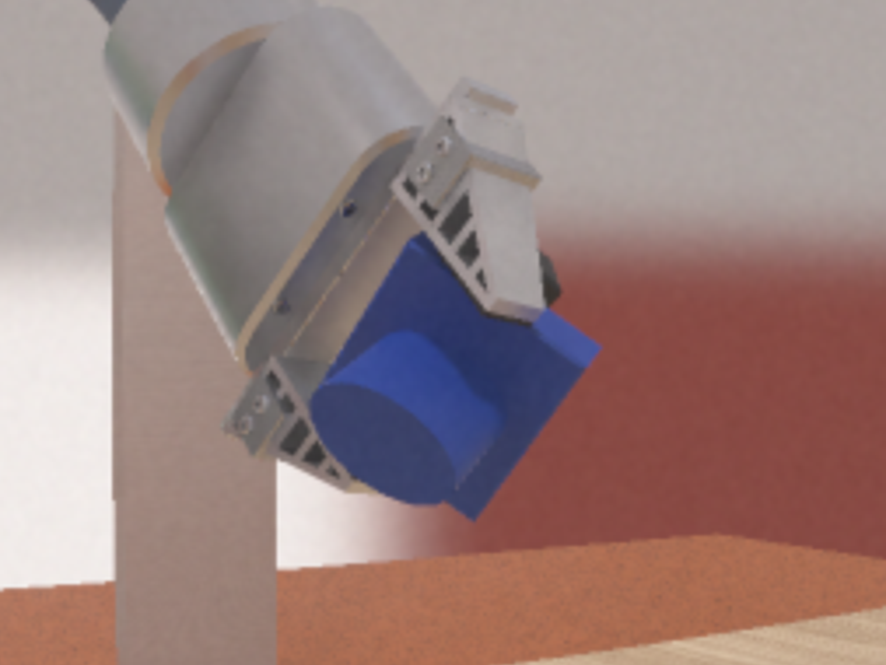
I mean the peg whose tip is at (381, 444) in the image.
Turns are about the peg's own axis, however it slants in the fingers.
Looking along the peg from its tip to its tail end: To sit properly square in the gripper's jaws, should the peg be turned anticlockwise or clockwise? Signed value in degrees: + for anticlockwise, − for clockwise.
-4

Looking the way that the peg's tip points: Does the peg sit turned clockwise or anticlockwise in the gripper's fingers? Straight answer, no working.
Clockwise
